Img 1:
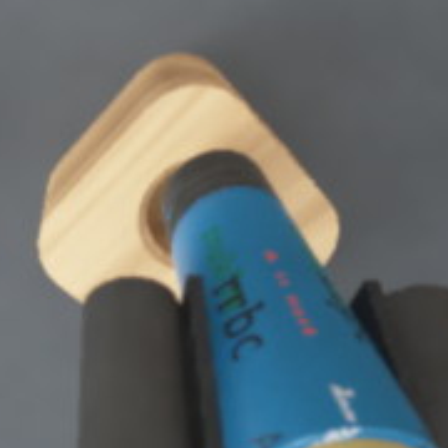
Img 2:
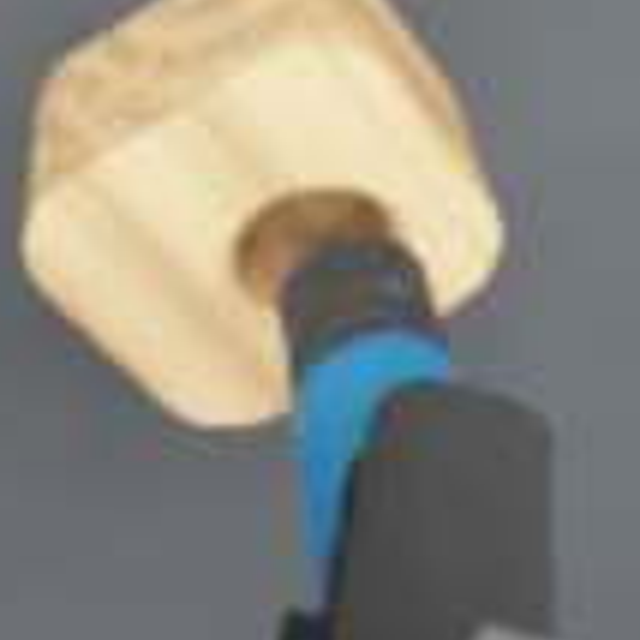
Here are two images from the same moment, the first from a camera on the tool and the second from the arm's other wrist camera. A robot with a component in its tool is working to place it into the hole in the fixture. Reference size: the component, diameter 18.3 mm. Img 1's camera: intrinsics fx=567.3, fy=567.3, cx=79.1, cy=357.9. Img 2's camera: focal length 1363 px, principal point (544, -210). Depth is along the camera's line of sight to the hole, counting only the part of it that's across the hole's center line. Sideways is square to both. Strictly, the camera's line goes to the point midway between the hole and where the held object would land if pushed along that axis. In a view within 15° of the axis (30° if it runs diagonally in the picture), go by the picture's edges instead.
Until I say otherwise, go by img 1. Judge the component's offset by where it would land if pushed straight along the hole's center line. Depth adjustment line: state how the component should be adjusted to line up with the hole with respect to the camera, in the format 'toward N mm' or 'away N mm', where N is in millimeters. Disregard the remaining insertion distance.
away 4 mm

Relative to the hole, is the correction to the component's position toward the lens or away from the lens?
Away from the lens

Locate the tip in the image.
(213, 200)

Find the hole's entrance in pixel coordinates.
(200, 217)

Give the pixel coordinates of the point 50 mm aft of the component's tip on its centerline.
(290, 390)

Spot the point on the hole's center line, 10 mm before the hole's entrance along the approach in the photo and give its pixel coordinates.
(209, 242)

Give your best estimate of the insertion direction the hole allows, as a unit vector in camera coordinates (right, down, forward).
[0.02, -0.62, 0.78]

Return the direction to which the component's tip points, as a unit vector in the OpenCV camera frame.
[0.02, -0.62, 0.78]

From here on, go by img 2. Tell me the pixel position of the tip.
(354, 293)

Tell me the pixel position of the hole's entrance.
(316, 263)

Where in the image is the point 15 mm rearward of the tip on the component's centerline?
(373, 388)

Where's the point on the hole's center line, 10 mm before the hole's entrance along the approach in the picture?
(326, 322)

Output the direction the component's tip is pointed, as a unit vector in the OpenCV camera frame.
[-0.27, -0.39, 0.88]

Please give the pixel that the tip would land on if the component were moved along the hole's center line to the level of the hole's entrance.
(350, 274)

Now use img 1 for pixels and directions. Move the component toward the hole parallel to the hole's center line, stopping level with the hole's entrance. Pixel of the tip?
(211, 193)
